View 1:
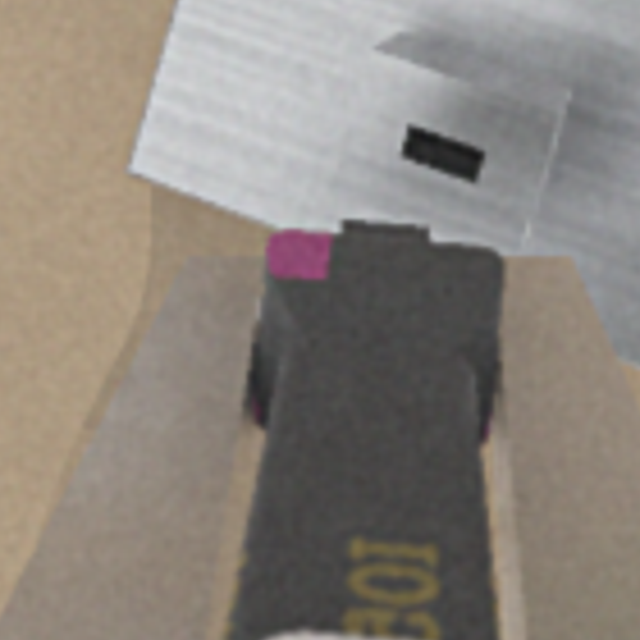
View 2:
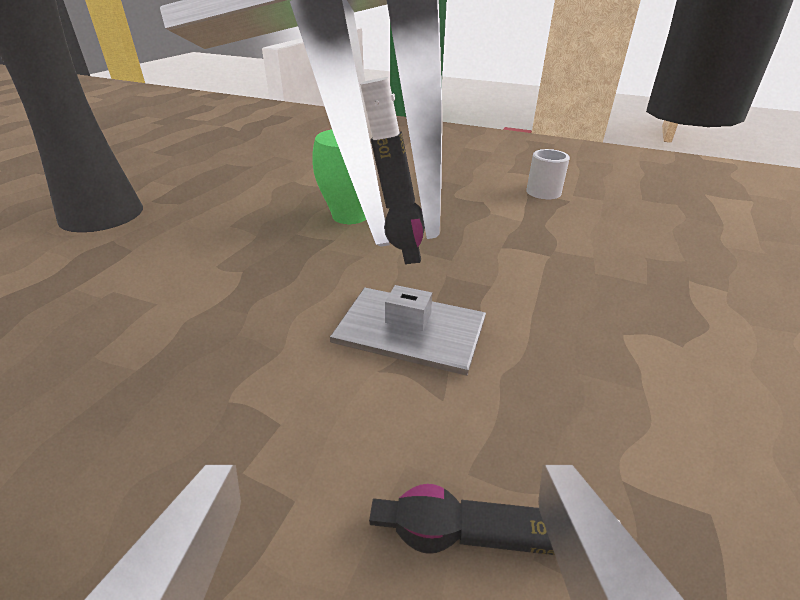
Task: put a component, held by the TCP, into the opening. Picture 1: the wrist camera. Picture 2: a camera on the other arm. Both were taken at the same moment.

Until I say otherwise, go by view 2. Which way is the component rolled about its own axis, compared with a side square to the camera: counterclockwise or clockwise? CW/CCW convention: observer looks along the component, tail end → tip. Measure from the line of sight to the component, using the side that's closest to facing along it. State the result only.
Clockwise
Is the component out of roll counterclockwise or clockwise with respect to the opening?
Counterclockwise
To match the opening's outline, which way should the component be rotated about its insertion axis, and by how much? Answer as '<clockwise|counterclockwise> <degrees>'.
clockwise 11
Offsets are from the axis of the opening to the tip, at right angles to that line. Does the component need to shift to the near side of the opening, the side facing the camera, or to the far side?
near
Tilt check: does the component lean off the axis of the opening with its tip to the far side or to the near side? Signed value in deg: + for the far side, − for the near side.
-4
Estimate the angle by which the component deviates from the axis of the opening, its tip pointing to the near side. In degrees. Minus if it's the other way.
4
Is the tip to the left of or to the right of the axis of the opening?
Right
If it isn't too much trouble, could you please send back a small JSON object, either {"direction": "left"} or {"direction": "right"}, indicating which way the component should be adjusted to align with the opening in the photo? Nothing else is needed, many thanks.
{"direction": "left"}
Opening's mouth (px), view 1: (442, 154)
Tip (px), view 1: (384, 238)
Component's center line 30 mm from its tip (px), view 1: (366, 555)
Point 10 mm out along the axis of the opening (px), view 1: (409, 193)
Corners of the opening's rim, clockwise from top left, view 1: (408, 123), (486, 150), (476, 184), (399, 157)
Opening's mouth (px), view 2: (408, 297)
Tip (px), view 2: (413, 262)
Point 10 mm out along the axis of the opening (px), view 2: (409, 270)
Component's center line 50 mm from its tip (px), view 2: (375, 88)
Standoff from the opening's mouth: 11.8 mm
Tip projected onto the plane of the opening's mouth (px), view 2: (412, 293)
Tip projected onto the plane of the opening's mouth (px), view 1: (427, 186)
